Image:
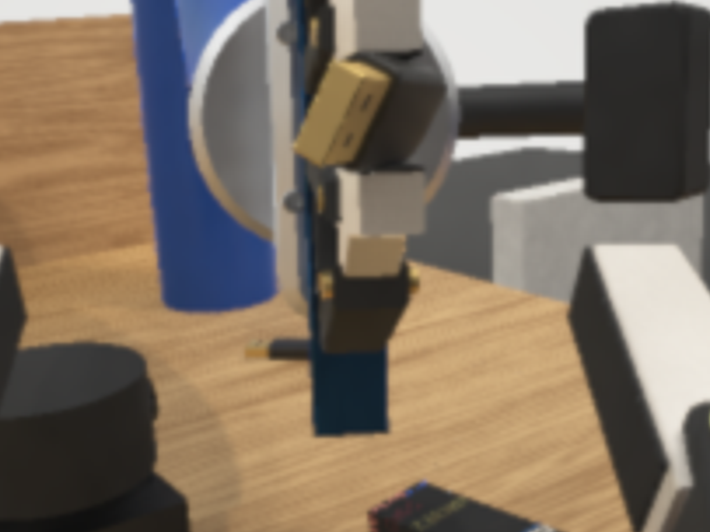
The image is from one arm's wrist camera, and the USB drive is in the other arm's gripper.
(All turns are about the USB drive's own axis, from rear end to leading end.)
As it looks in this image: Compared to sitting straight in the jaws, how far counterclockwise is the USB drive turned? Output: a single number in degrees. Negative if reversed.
-29
